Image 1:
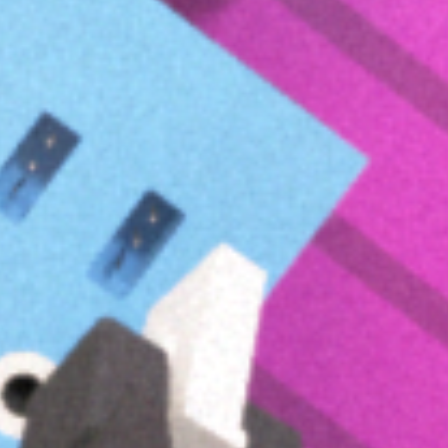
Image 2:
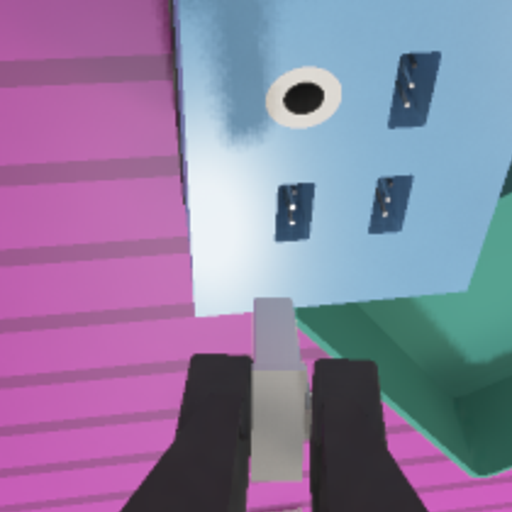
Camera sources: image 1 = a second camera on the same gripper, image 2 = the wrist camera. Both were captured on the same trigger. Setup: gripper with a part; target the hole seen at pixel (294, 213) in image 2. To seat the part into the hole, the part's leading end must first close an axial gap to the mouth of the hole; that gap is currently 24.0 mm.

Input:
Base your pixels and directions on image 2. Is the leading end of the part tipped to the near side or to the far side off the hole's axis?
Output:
Far side
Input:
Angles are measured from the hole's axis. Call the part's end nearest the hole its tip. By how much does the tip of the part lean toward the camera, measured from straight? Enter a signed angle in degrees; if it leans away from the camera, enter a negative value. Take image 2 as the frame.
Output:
-30°
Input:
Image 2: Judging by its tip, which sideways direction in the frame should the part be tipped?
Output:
Left
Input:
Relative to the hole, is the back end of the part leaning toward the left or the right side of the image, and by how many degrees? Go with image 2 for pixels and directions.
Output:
Toward the left side, 2 degrees
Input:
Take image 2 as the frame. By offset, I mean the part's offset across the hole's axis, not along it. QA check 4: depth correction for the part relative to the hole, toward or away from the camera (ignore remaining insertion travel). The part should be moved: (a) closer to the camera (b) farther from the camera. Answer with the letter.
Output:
a
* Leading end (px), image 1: (206, 292)
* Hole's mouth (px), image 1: (135, 245)
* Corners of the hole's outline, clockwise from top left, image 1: (148, 186), (188, 215), (122, 302), (83, 274)
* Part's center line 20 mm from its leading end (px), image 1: (175, 421)
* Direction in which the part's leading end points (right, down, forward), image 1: [0.21, -0.54, 0.82]
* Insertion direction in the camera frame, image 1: [0.01, -0.09, 1.00]
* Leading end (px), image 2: (272, 339)
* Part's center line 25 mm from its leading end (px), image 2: (277, 421)
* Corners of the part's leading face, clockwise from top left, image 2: (253, 296), (293, 297), (290, 381), (251, 380)
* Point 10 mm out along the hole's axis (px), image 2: (303, 253)
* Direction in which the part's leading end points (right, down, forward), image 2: [-0.03, -0.25, 0.97]
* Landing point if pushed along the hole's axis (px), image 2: (254, 234)
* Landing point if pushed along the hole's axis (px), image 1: (198, 248)
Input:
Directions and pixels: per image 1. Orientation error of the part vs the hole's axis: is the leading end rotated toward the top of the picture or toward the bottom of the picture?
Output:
Up
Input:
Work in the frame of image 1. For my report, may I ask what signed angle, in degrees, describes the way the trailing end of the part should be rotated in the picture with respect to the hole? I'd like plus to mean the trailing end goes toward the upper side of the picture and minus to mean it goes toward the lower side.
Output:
+28°
